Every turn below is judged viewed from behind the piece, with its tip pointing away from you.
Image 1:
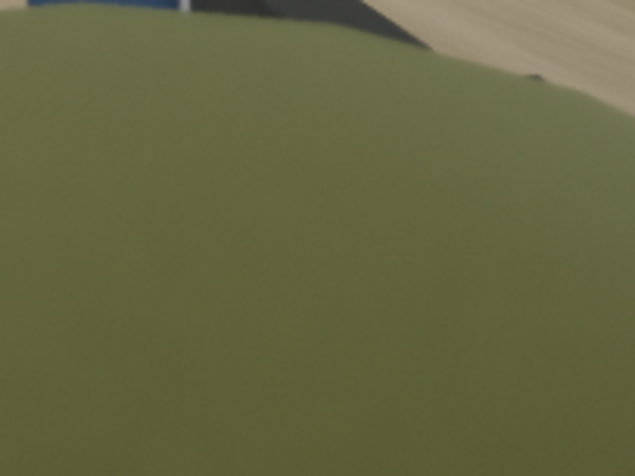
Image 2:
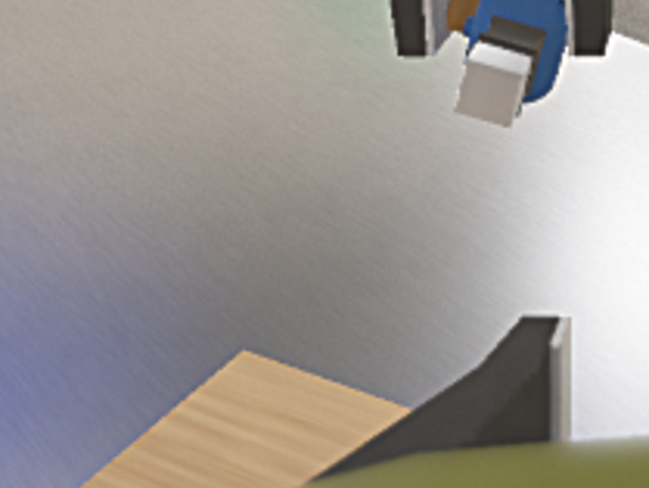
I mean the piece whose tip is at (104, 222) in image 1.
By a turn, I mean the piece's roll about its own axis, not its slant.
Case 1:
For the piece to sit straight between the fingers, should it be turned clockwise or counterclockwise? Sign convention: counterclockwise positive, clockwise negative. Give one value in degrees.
-16
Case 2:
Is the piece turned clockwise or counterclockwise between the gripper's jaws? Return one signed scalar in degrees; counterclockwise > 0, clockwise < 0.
16
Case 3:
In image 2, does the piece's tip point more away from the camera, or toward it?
toward
